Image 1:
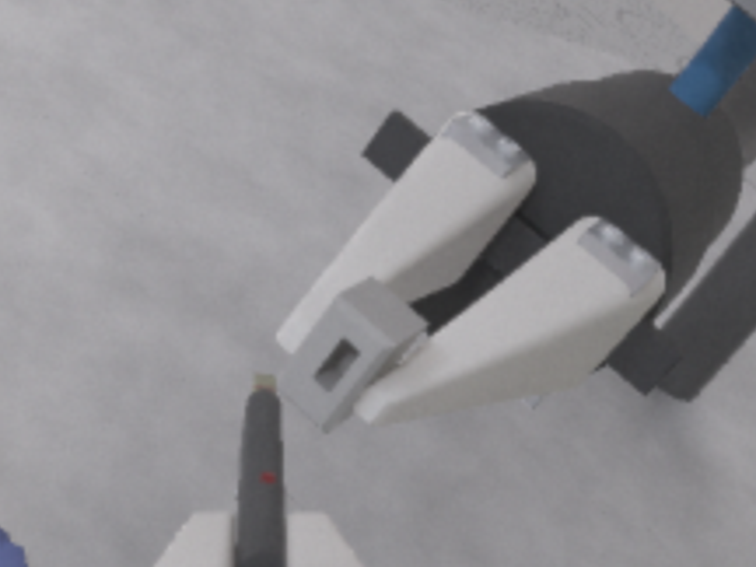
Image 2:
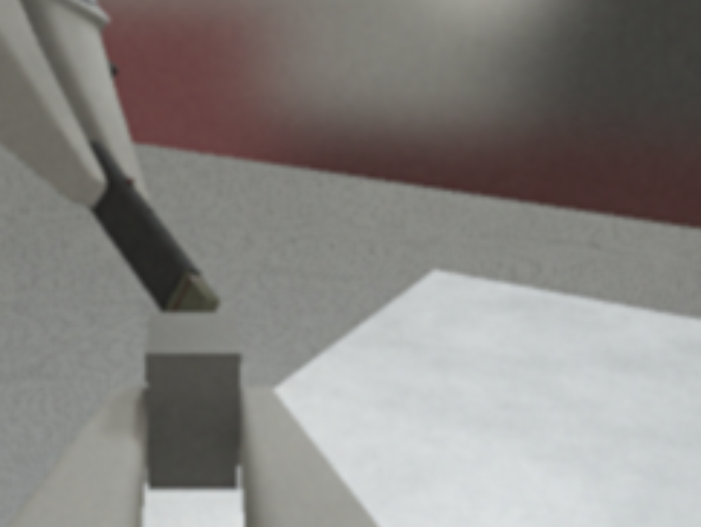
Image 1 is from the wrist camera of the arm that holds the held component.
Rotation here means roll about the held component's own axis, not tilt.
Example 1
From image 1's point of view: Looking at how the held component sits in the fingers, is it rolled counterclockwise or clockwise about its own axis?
clockwise

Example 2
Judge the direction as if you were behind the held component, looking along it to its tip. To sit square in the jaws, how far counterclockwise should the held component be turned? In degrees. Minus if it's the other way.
8

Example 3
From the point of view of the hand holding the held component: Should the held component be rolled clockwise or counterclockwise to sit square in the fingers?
counterclockwise

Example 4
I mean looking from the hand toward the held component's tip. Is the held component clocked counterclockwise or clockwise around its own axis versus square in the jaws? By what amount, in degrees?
clockwise, 8 deg
